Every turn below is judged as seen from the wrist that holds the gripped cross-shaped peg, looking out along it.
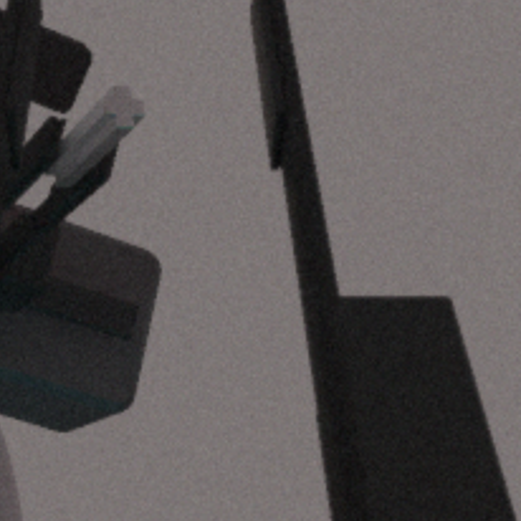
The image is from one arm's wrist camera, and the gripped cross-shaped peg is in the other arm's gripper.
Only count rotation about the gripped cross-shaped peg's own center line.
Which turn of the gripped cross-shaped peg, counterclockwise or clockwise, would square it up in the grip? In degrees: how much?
counterclockwise, 19 deg
